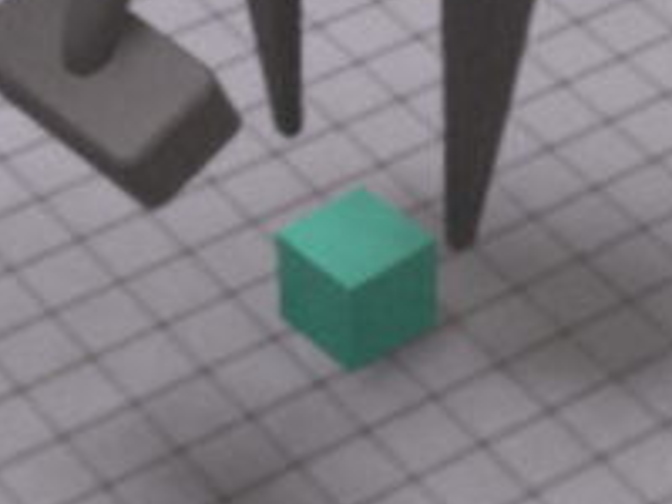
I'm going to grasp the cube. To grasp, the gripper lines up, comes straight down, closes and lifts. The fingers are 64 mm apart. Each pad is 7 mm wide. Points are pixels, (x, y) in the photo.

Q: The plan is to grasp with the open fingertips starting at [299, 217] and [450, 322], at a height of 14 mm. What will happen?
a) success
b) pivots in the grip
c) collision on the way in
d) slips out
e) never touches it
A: a
